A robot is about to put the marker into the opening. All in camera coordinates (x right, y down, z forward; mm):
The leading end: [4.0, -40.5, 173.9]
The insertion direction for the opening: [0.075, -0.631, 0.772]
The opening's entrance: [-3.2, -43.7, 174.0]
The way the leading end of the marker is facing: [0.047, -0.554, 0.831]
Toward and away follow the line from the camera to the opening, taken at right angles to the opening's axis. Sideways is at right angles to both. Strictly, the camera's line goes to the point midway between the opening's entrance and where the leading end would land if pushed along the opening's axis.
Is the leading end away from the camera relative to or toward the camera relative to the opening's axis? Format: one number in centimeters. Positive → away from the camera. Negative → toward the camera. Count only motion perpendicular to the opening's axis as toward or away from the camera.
0.12

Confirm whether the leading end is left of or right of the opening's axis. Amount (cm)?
Right, 0.76 cm

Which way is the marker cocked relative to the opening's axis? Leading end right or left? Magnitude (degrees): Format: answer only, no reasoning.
Left, 0.7°

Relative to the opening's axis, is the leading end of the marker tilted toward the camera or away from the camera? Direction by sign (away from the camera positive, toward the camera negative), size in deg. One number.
5.8
